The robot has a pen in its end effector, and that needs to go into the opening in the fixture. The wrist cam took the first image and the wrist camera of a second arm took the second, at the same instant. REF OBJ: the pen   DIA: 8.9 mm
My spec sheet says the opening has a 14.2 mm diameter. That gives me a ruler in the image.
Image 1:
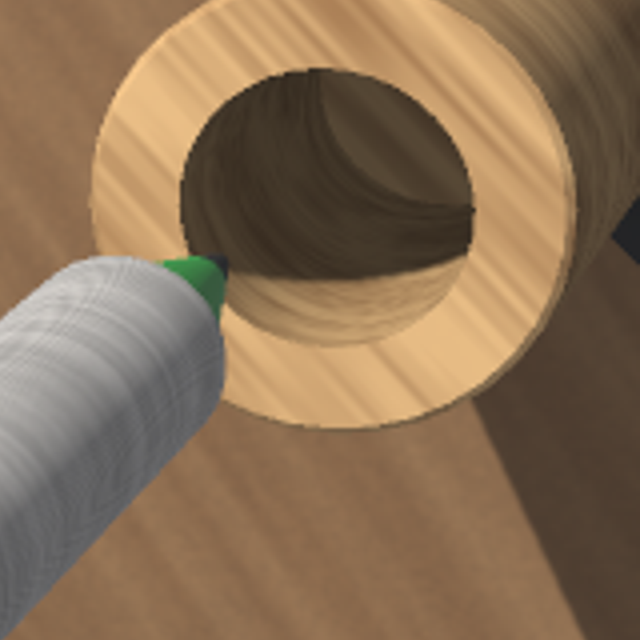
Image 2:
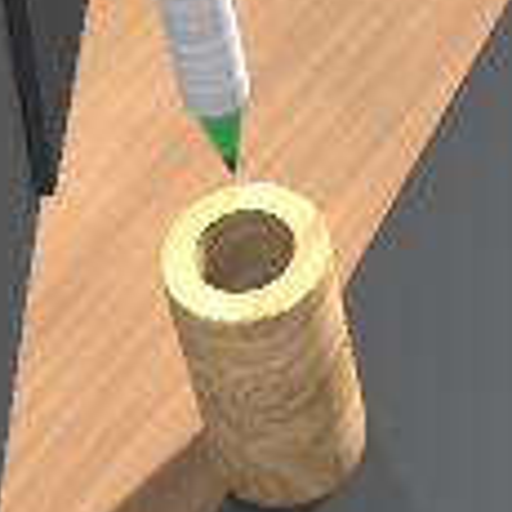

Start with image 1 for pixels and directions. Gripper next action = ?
It's lined up and straight, so slide it straight in.
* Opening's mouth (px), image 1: (324, 209)
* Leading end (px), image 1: (219, 263)
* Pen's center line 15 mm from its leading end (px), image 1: (130, 347)
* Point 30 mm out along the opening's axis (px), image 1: (163, 370)
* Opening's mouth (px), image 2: (244, 250)
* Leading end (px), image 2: (233, 169)
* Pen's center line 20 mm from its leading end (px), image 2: (210, 73)
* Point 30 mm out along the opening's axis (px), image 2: (211, 113)
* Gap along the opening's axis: 16.1 mm
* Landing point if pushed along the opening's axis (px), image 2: (250, 241)
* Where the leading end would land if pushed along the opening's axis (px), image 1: (301, 183)

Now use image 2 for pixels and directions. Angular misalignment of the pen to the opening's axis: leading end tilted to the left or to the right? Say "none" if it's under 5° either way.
none

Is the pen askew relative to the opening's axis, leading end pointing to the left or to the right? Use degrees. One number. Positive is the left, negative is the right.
0

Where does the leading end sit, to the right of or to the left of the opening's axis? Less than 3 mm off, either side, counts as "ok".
ok

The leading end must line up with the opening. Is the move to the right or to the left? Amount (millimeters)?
Left, 1.1 mm
